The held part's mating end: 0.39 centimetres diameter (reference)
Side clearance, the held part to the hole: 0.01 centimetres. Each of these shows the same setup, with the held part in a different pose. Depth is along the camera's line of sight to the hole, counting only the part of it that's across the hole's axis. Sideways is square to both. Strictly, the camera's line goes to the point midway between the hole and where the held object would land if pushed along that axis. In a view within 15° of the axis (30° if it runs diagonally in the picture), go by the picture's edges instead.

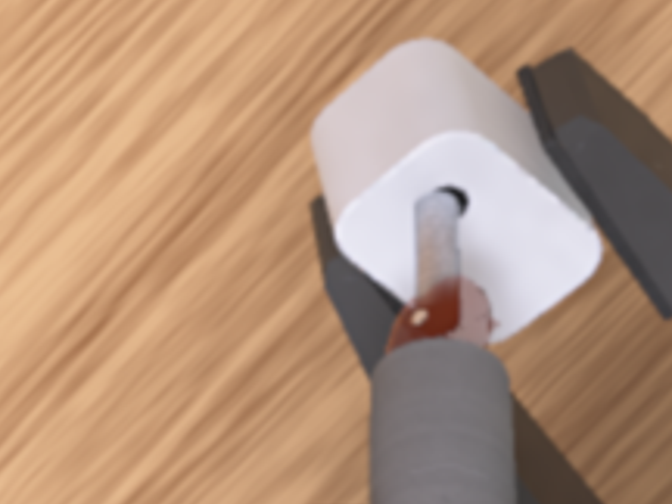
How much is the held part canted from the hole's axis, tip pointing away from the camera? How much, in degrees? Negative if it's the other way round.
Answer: -4

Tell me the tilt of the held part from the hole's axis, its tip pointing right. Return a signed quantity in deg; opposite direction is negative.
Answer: +11

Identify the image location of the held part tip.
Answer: (435, 207)

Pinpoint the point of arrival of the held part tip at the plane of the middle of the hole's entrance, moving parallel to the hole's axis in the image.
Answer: (433, 199)

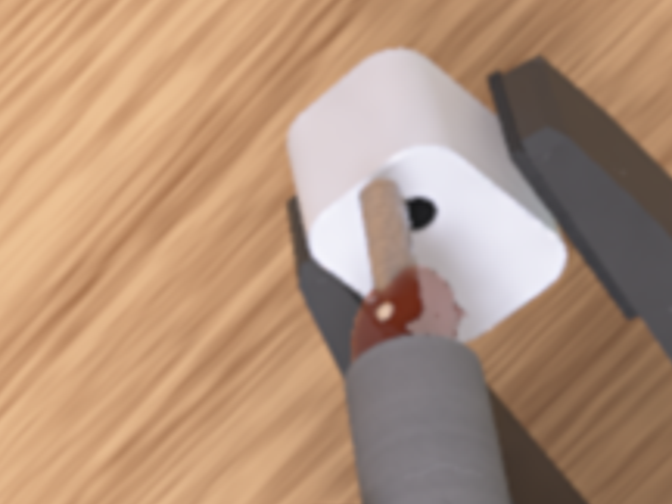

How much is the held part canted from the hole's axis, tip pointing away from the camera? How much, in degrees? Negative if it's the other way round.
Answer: -7

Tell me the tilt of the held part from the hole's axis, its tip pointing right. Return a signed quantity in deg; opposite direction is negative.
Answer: +4

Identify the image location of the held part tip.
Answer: (380, 193)

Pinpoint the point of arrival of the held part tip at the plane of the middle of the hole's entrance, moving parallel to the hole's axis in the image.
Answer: (370, 159)

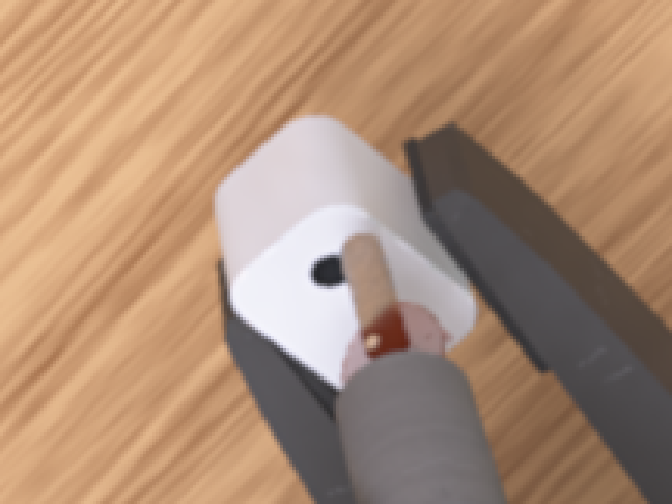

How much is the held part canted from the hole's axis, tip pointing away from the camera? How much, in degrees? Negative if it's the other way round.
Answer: 0

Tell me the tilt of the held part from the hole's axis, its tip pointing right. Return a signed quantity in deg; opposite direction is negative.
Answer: 0

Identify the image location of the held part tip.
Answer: (360, 249)

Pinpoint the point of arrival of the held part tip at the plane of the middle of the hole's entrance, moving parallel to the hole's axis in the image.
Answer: (344, 192)

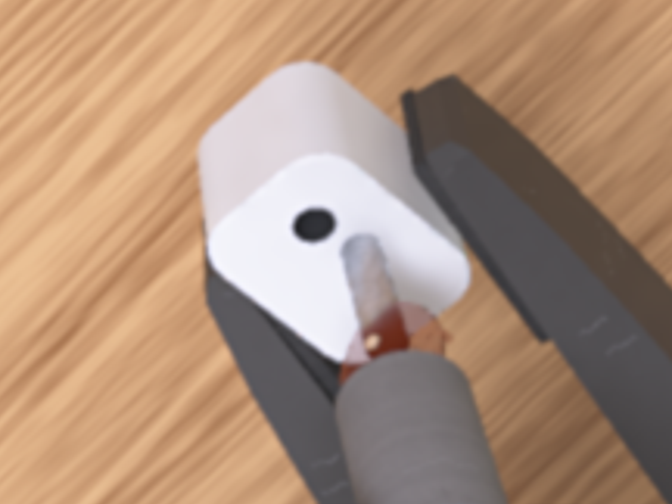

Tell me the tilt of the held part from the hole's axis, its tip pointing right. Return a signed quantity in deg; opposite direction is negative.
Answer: -2

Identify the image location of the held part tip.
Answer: (360, 249)

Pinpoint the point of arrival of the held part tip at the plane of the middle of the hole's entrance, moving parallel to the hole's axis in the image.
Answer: (357, 232)

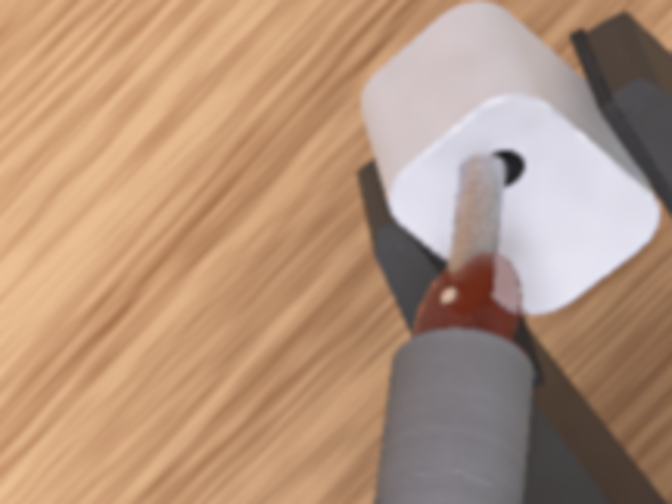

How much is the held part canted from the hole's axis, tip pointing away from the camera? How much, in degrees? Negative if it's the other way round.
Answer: -9

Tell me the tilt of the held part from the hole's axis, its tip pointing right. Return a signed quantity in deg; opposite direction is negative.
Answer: +19

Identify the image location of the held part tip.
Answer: (482, 167)

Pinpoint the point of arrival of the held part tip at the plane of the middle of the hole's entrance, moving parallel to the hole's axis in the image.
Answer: (477, 154)

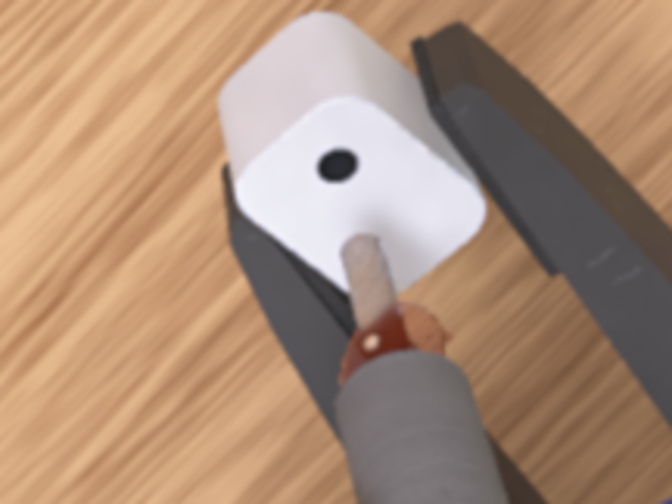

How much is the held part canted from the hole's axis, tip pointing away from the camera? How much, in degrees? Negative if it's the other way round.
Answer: 0

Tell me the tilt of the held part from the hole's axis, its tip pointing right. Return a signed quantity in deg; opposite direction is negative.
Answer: 0

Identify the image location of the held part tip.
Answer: (360, 249)

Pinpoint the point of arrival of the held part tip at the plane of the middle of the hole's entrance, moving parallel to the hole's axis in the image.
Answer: (337, 166)

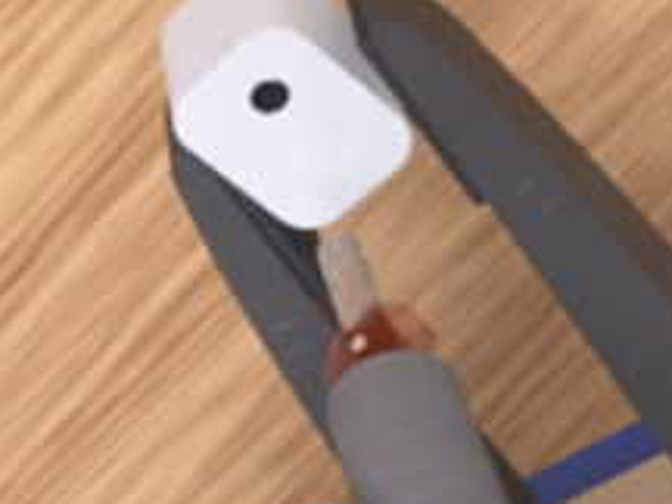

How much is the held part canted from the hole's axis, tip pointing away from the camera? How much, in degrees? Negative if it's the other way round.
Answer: -1

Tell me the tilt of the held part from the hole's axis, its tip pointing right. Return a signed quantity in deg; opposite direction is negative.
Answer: -3

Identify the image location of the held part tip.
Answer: (338, 249)

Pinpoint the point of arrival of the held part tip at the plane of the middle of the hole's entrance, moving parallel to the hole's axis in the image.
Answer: (298, 96)

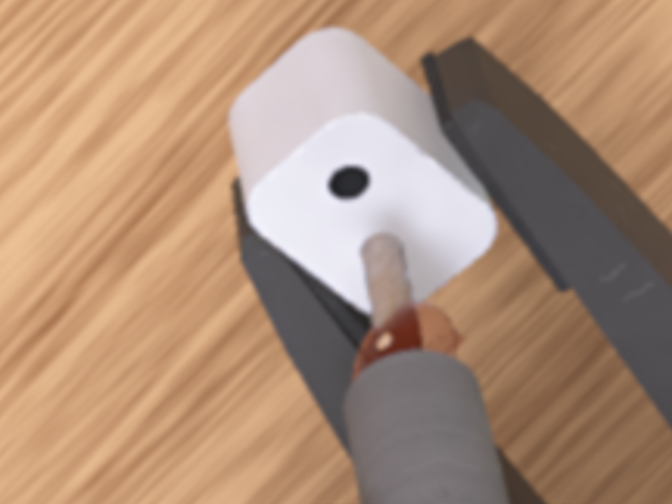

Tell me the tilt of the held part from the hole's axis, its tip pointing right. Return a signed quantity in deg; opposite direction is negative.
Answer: +3

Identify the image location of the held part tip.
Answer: (380, 248)

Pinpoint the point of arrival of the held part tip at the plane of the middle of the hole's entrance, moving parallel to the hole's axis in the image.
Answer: (358, 171)
